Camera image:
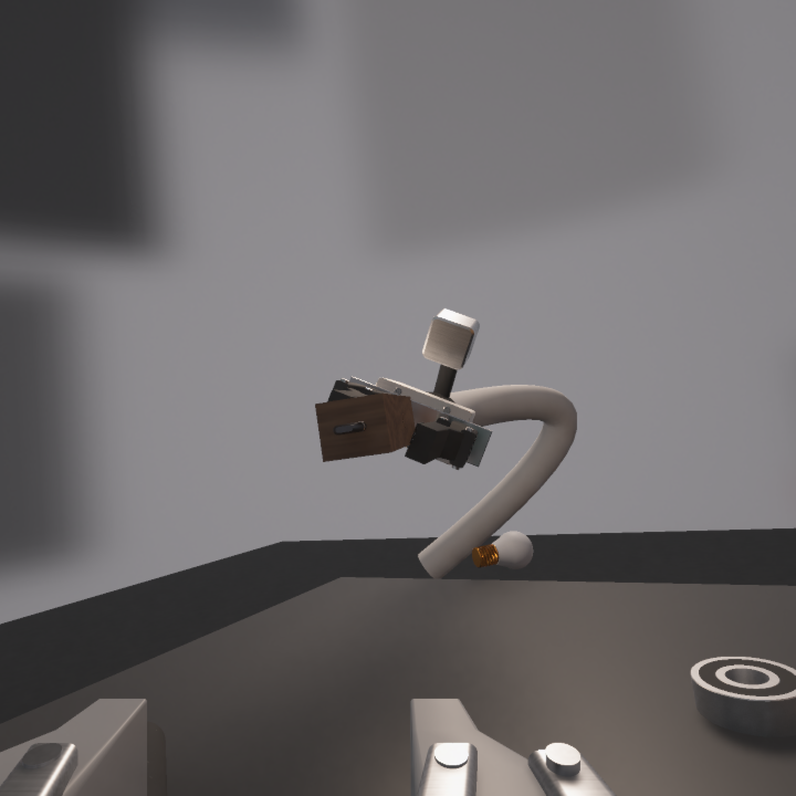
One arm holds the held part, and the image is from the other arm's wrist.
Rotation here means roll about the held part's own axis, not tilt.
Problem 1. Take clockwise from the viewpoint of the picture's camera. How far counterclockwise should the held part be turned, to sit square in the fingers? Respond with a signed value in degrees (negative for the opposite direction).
-30
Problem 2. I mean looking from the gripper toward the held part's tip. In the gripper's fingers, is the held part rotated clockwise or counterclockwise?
clockwise
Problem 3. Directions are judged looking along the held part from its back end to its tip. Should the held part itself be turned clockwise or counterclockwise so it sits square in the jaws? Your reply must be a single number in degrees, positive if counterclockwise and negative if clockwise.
30
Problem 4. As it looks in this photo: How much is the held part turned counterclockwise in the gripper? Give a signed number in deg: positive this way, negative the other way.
30
